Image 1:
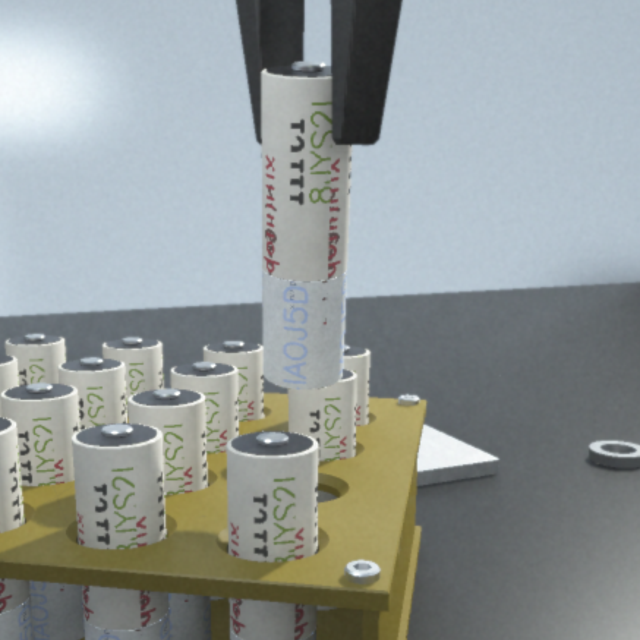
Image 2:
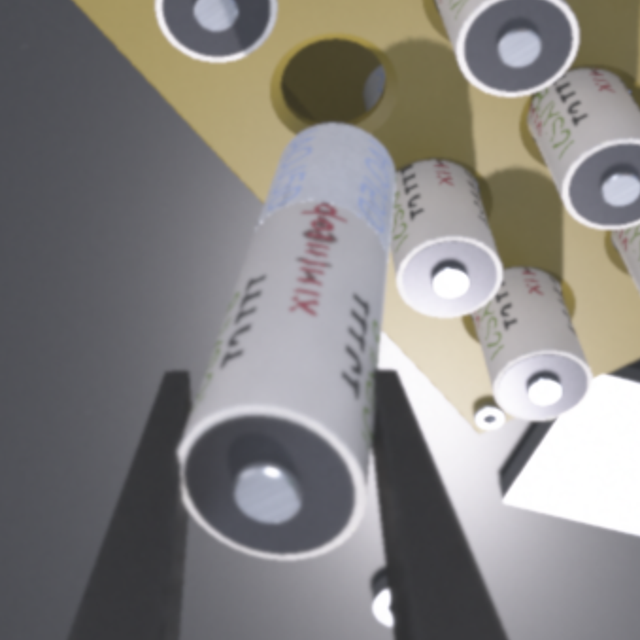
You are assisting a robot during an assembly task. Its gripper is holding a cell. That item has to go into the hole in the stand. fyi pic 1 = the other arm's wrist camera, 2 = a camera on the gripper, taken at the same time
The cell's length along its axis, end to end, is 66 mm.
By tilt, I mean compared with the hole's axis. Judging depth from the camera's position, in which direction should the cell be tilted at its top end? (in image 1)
Away from the camera's position

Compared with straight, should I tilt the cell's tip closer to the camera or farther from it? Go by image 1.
Closer to the camera.

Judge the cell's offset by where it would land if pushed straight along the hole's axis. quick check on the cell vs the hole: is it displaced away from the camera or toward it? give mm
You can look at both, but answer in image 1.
toward the camera, 2 mm

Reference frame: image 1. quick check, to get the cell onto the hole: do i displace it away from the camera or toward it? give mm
away from the camera, 2 mm

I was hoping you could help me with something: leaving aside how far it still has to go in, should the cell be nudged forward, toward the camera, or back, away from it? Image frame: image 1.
back
